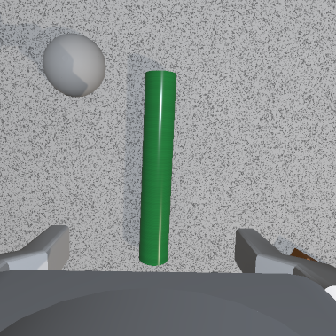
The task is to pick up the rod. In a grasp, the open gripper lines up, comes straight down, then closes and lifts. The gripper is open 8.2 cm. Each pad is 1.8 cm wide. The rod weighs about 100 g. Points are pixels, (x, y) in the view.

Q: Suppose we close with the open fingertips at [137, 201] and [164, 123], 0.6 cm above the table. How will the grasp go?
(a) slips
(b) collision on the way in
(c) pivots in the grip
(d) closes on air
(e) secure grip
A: b
